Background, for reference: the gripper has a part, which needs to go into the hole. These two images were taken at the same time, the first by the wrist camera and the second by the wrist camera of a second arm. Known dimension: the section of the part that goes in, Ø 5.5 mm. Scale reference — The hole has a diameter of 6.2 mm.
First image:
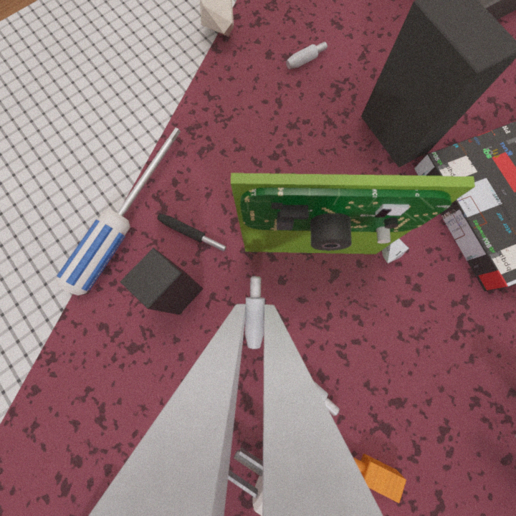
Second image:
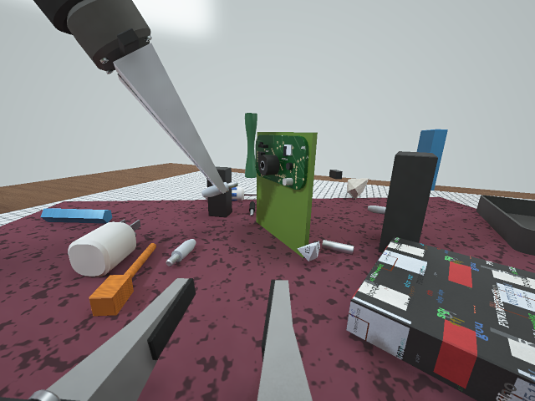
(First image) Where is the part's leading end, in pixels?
[255, 276]

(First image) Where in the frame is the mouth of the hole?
[331, 245]

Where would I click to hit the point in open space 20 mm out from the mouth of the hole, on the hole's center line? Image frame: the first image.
[332, 290]

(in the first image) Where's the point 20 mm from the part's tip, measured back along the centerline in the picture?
[254, 315]

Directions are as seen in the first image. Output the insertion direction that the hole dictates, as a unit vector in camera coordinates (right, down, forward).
[0.02, -0.97, 0.23]

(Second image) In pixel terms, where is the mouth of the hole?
[262, 165]

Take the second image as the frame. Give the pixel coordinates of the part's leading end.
[237, 183]

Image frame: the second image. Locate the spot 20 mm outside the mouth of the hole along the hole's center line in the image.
[241, 166]

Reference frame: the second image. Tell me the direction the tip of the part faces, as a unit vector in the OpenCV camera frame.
[0.87, -0.32, 0.39]

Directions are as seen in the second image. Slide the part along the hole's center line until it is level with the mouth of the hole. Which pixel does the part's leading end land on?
[247, 182]

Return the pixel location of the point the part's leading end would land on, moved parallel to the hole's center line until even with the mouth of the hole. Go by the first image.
[256, 256]

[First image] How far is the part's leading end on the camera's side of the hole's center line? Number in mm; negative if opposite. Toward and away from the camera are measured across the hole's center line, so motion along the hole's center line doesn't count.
-19

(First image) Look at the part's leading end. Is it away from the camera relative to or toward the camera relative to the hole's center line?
Away

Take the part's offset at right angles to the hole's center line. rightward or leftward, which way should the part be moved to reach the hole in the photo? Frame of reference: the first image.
rightward

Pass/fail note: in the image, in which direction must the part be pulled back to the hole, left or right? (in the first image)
Right

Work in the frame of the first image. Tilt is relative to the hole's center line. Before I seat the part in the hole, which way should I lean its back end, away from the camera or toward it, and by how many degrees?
Toward the camera, by 12.3 degrees.

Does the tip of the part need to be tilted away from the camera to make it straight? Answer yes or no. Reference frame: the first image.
yes

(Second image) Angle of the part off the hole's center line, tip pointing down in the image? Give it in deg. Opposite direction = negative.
-12.1

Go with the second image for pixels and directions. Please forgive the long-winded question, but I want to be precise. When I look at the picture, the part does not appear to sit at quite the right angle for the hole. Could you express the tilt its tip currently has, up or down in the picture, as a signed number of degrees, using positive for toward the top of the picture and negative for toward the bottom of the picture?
+12.1°
